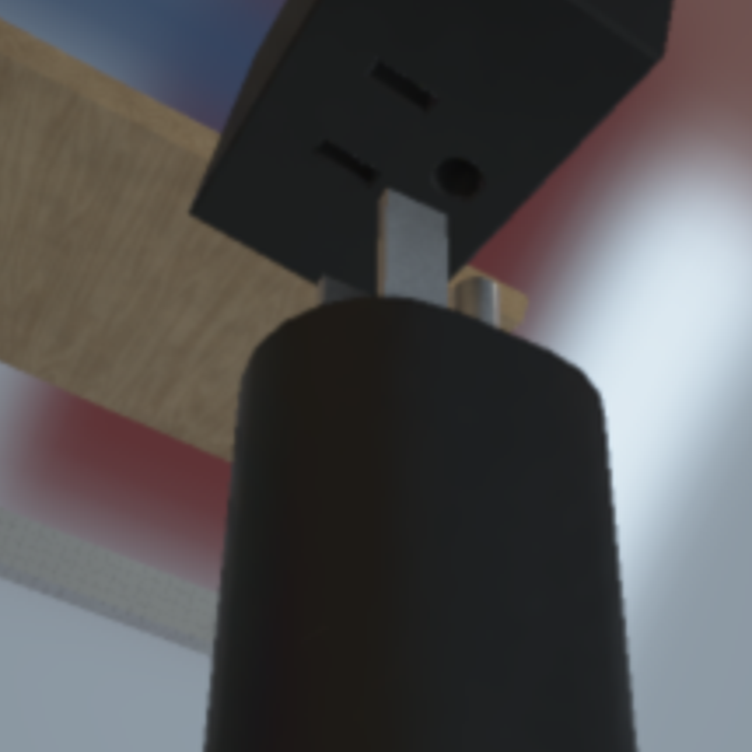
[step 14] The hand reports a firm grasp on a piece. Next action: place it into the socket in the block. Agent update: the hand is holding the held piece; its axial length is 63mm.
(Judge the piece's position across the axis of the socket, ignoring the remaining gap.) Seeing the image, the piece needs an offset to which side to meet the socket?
The left
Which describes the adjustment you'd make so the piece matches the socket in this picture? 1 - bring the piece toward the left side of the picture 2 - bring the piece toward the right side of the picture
1
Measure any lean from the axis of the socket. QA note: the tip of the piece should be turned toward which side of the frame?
Right
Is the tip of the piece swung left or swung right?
It's swung left.
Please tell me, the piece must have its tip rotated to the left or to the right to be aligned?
To the right.
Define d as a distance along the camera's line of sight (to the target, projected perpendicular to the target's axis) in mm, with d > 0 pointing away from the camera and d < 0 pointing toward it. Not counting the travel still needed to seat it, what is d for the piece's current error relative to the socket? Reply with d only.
-5
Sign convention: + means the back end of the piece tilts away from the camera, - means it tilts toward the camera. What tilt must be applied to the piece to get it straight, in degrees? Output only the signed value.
+3
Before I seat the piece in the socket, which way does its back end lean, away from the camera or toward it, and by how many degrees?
Toward the camera, by 3 degrees.
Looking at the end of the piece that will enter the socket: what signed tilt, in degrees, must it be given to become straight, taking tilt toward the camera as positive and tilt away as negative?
3°
